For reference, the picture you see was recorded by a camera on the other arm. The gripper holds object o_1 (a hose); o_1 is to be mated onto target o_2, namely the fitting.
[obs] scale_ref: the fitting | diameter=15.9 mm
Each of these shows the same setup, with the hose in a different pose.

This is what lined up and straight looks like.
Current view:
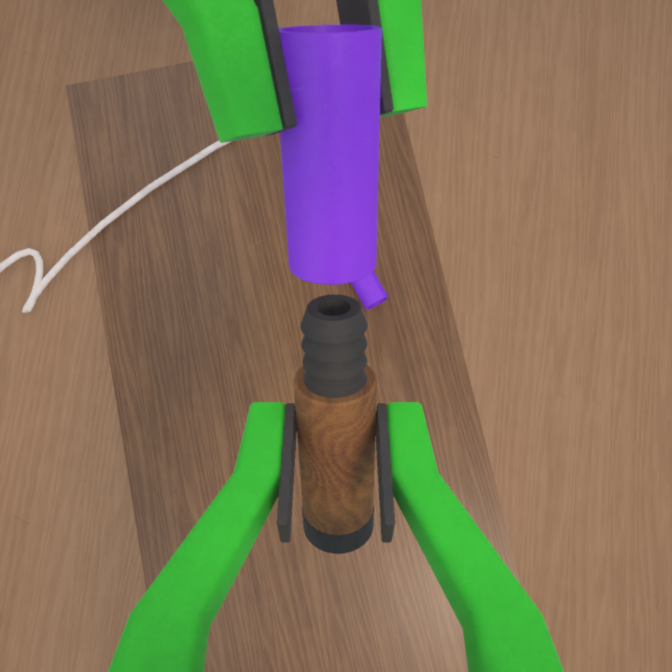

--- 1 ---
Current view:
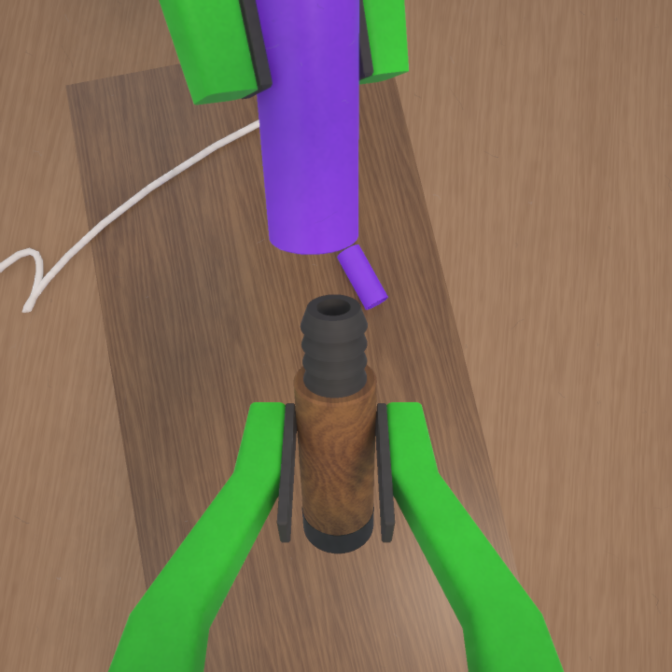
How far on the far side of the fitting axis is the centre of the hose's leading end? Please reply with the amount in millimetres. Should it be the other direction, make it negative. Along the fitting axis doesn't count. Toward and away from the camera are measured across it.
1.0

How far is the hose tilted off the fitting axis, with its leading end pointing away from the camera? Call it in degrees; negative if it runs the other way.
0.0

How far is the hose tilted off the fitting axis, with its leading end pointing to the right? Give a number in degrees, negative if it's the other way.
0.0

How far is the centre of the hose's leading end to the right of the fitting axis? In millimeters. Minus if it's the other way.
-3.9

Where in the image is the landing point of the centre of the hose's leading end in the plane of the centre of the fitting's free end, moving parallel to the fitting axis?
(316, 305)

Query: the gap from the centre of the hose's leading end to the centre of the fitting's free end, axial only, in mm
17.0 mm

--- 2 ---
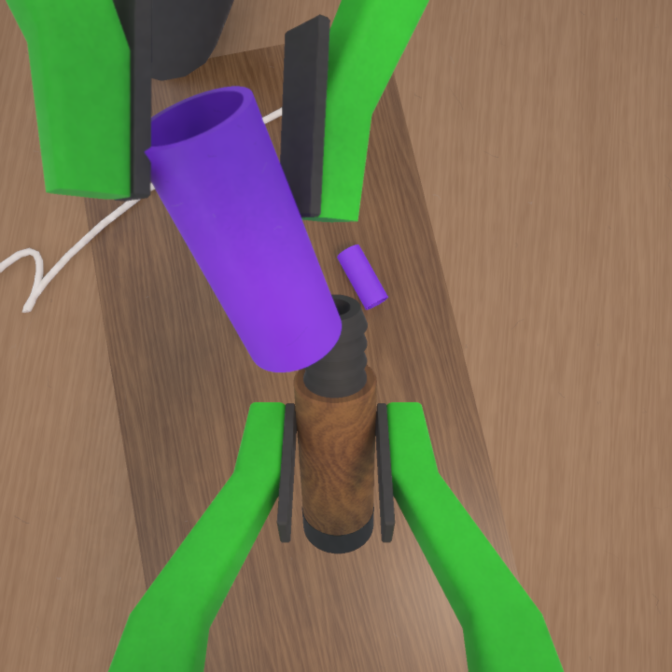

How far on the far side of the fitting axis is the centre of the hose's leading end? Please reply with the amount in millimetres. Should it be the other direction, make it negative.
-18.2

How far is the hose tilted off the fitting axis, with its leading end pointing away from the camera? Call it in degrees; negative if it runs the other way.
10.0

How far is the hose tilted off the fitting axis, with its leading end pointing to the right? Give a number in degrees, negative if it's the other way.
16.0

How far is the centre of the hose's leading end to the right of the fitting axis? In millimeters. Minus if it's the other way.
-8.3

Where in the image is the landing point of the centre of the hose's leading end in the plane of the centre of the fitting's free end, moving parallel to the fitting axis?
(296, 353)

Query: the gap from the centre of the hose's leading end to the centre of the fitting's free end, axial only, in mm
4.0 mm

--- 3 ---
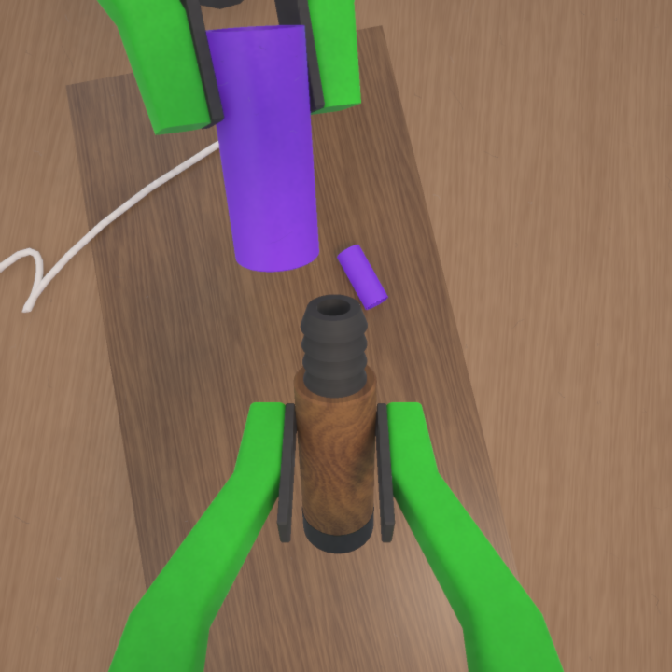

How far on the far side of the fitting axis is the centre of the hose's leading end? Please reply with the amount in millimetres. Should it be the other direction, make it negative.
7.2

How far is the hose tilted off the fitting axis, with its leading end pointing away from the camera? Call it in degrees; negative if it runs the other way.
-1.5

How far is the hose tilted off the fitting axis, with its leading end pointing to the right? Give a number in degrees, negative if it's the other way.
1.5

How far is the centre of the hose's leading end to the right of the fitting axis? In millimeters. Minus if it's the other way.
-12.2

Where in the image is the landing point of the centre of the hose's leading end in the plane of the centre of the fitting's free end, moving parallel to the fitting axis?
(280, 294)

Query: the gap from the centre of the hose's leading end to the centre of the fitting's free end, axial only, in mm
10.4 mm

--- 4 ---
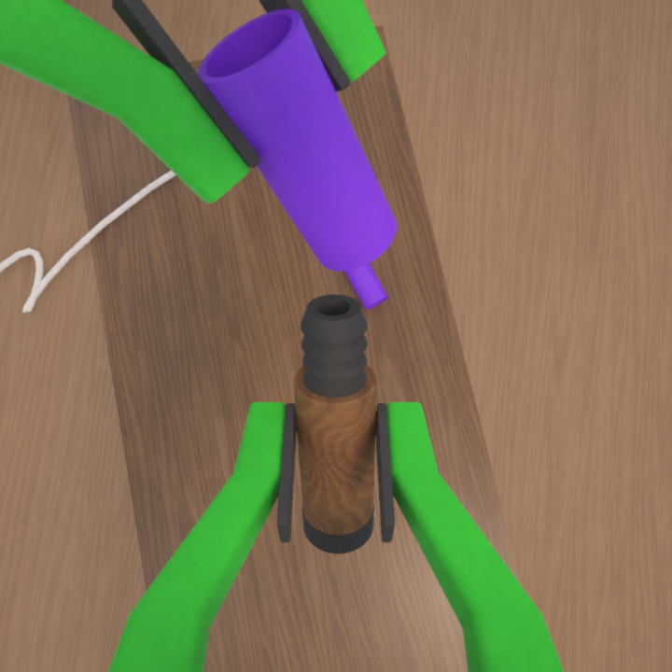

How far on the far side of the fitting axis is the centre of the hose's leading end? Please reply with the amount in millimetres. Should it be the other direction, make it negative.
3.6

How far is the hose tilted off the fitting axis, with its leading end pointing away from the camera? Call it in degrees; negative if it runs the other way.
19.5

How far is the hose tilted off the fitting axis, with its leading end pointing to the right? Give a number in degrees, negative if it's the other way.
23.1

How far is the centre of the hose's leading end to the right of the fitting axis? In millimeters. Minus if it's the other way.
5.2

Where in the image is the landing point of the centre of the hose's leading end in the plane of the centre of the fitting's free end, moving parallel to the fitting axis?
(355, 299)

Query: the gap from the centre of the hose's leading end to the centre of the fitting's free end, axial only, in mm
15.2 mm

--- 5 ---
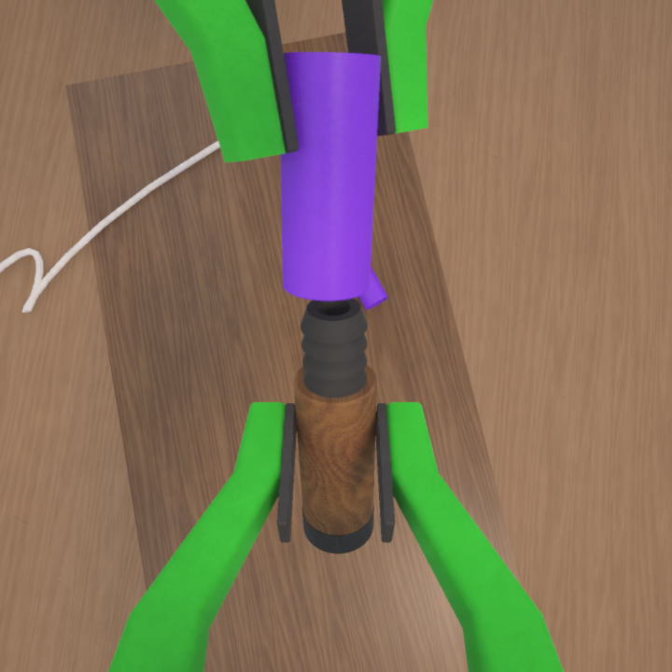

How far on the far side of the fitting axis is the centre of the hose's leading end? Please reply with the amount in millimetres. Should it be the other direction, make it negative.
-2.0

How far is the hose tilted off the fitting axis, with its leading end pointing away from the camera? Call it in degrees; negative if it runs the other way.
-8.8

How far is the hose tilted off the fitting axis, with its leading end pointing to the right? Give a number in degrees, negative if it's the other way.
-2.5

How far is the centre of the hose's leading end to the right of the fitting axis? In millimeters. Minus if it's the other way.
-1.5

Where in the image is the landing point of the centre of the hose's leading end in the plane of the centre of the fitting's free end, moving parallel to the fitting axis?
(326, 311)

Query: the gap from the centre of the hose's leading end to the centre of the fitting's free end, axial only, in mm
6.4 mm

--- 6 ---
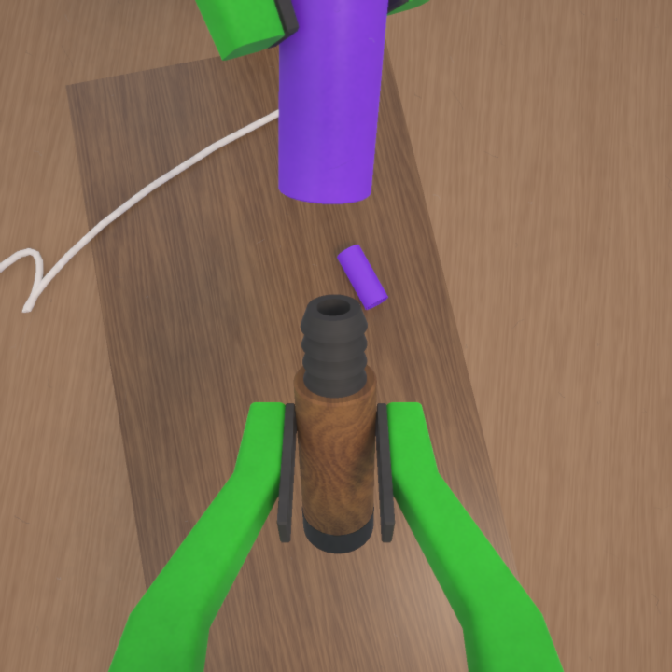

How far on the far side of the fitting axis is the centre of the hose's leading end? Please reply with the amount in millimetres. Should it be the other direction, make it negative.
1.7

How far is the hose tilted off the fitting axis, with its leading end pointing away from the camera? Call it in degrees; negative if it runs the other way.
-2.2

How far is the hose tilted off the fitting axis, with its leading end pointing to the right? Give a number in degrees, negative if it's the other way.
-4.3

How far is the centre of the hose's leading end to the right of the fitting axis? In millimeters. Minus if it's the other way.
-1.3

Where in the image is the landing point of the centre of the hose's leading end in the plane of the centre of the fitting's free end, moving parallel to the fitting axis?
(328, 303)

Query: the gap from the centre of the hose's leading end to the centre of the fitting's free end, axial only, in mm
26.8 mm

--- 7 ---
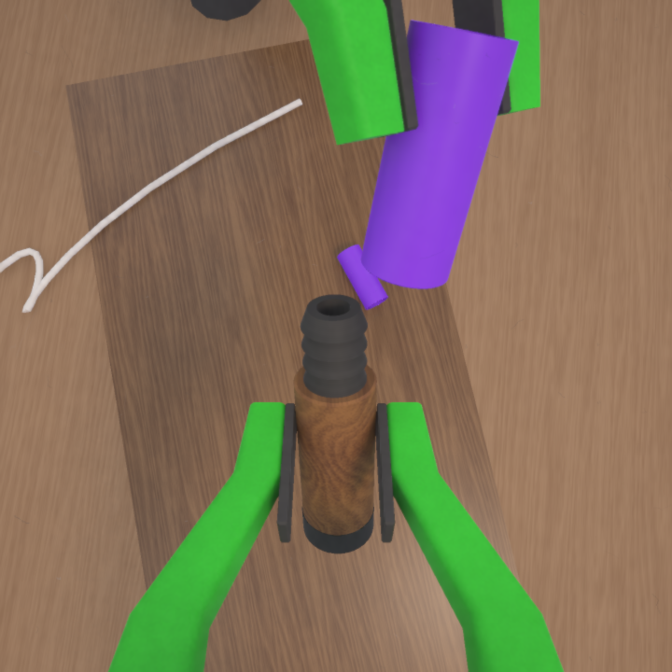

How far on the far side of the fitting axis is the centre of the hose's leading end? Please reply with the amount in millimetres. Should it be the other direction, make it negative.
-1.8

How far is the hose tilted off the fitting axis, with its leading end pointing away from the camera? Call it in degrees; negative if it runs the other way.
-1.9

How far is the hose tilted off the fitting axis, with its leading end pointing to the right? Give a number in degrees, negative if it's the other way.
-10.5

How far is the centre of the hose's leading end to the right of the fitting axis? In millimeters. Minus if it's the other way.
15.6

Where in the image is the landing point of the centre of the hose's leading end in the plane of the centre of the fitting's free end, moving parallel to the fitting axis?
(401, 311)

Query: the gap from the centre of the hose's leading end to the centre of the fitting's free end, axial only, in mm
10.8 mm
